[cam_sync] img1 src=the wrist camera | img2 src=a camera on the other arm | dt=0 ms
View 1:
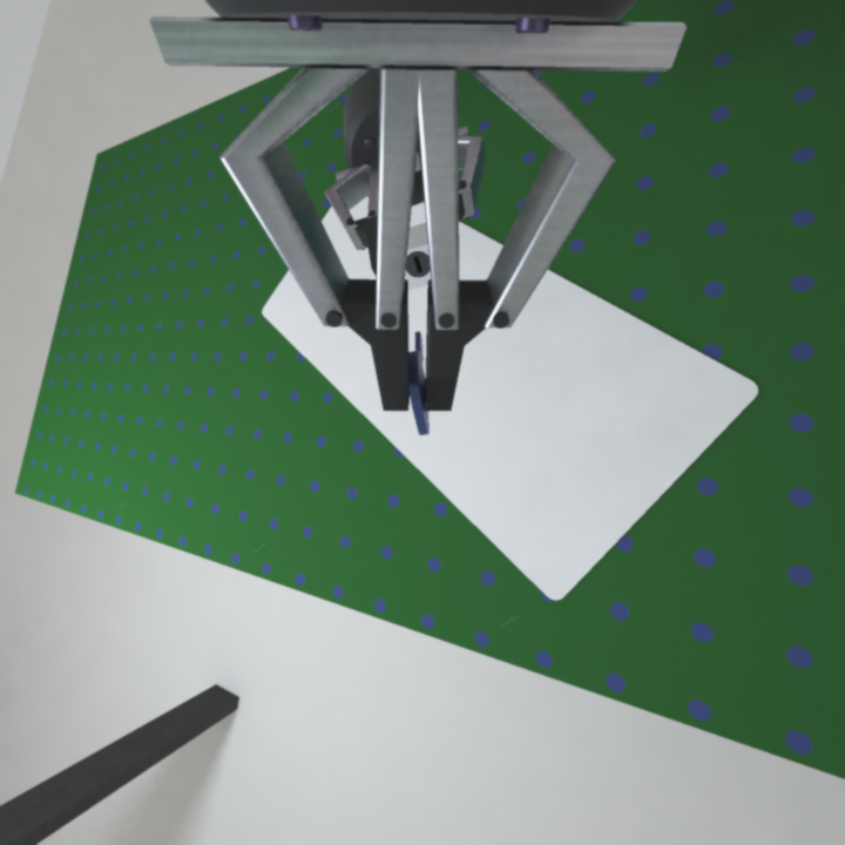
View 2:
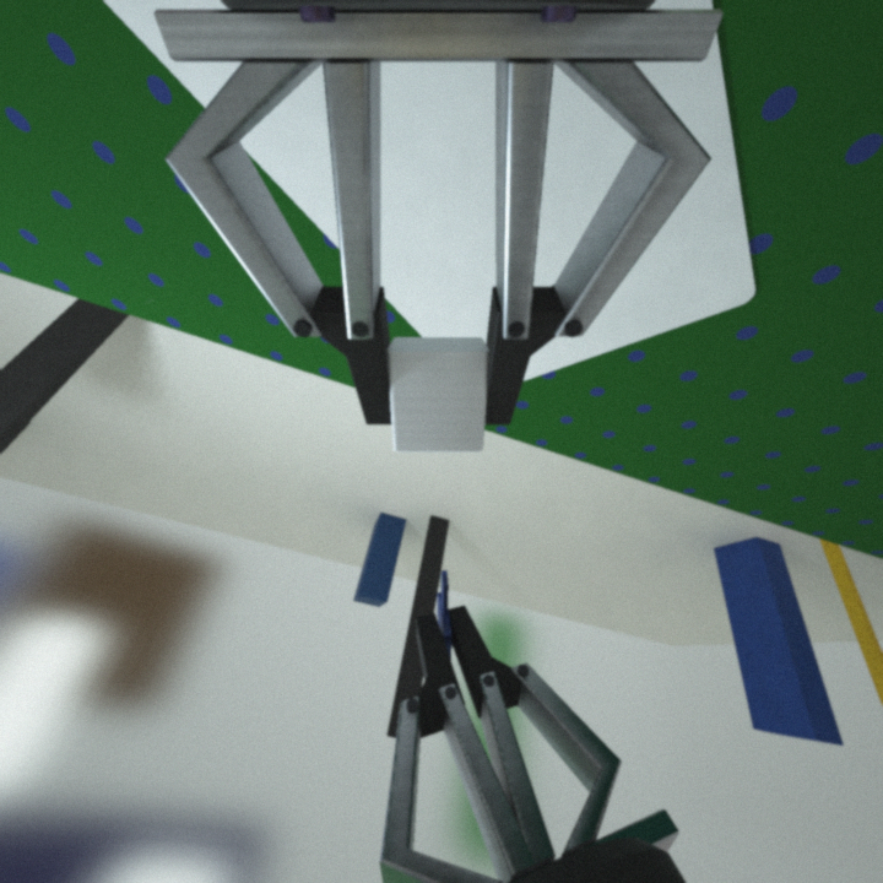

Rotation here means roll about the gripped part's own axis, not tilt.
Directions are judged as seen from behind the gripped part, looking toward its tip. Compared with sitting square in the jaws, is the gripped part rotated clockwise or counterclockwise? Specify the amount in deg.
10° counterclockwise

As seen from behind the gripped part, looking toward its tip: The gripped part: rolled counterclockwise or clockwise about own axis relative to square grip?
counterclockwise
